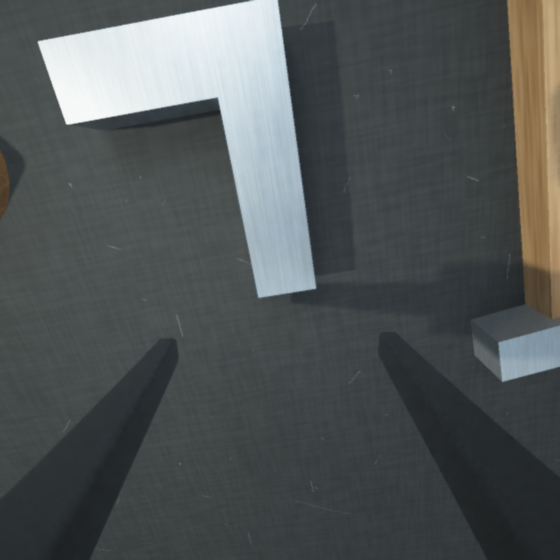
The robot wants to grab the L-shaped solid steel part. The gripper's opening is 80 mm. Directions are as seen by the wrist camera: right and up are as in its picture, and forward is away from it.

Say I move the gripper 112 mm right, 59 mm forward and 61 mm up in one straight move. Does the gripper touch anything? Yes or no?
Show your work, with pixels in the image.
Path of the gripper's tip: (278, 345) to (473, 219)
Height above the table: 63 mm to -10 mm
After 64 mm, a finger hits the L-shaped solid steel part at (301, 270).
Answer: Yes

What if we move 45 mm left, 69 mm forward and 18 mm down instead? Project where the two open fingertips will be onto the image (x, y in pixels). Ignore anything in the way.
(139, 354) and (271, 350)

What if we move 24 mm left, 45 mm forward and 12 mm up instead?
(159, 308) and (309, 304)

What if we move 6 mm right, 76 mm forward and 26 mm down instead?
(225, 364) and (352, 360)
